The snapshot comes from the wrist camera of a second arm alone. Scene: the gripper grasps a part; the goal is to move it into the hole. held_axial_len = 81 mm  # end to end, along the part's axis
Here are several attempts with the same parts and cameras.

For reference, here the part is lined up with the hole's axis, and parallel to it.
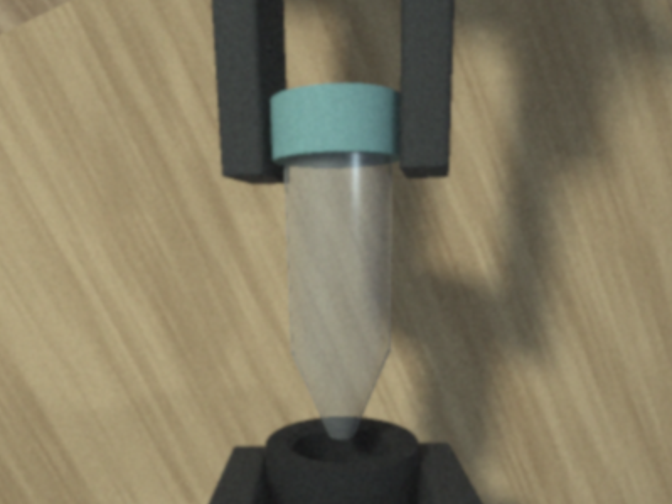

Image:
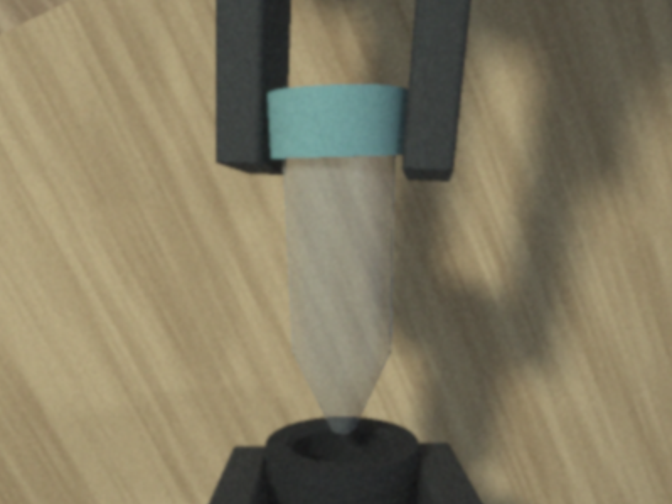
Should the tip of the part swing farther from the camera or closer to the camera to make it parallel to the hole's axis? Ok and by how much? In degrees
7.5° closer

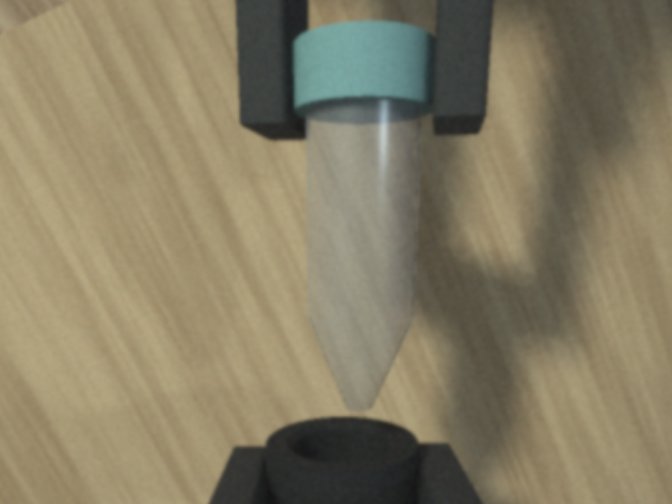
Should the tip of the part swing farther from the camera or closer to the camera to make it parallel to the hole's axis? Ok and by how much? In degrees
0.7° closer
